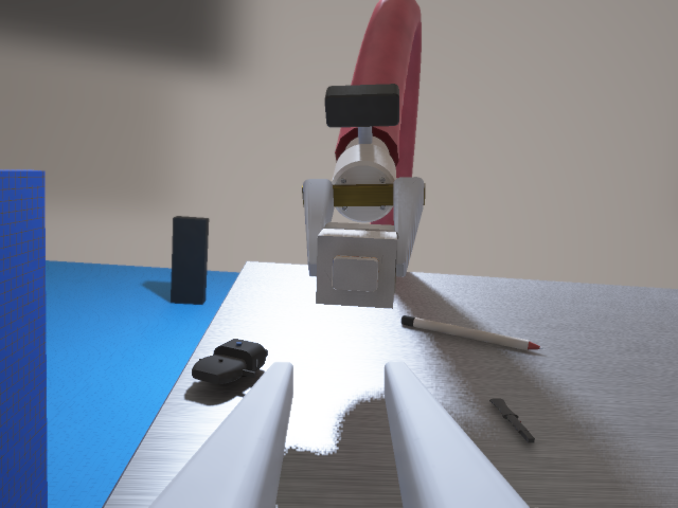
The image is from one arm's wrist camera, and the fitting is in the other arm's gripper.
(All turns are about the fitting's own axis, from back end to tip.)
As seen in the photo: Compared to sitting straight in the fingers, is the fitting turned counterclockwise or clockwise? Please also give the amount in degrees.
3° clockwise
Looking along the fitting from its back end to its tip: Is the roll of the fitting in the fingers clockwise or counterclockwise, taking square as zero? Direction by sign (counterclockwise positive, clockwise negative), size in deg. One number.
3
